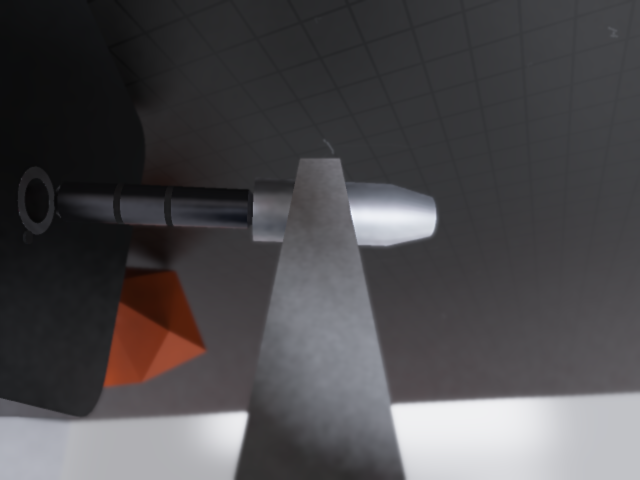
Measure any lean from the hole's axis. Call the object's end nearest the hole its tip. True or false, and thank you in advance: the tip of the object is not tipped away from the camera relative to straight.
True
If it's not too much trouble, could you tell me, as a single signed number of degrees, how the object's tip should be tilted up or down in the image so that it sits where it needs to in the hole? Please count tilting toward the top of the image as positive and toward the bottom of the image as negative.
-1.5°
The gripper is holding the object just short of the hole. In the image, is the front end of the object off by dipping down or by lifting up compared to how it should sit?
up
